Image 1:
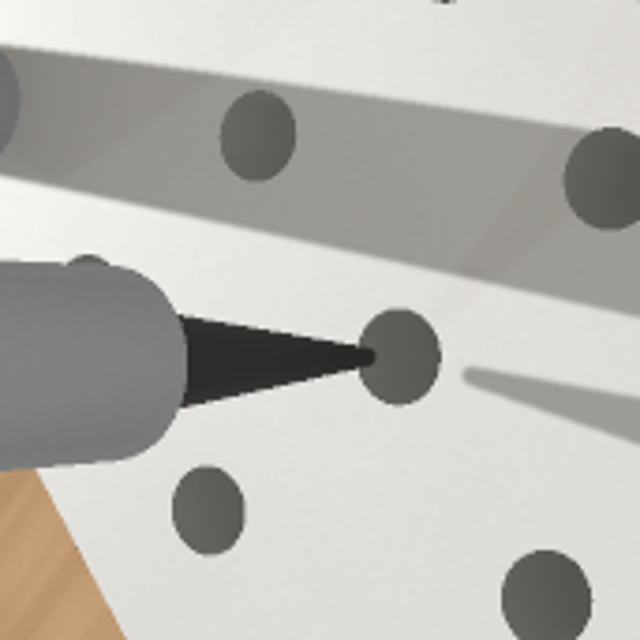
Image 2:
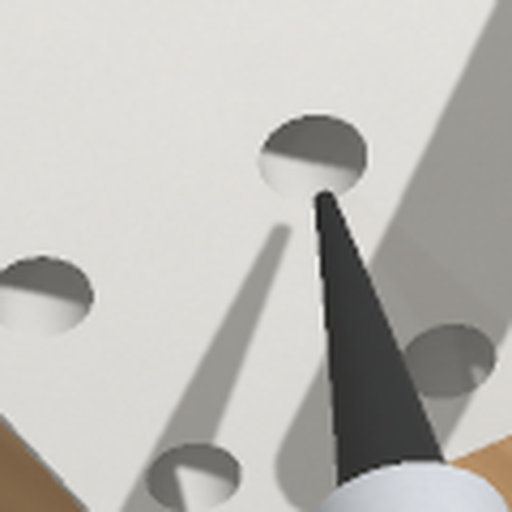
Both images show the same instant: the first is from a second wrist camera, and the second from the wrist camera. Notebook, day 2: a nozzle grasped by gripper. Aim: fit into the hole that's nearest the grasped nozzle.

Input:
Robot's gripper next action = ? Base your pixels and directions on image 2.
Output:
It's lined up and straight, so guide it straight in.
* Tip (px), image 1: [367, 357]
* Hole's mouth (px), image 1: [398, 356]
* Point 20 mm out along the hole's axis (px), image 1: [292, 359]
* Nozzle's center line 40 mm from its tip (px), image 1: [116, 363]
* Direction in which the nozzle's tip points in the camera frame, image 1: [0.68, 0.01, 0.73]
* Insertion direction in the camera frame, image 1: [0.68, 0.01, 0.73]
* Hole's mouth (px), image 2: [313, 159]
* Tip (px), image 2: [324, 199]
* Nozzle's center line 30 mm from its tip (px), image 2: [382, 434]
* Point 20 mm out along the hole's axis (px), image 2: [349, 301]
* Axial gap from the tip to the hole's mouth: 6.0 mm
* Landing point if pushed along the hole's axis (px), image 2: [314, 159]
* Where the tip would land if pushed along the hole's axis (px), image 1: [397, 356]
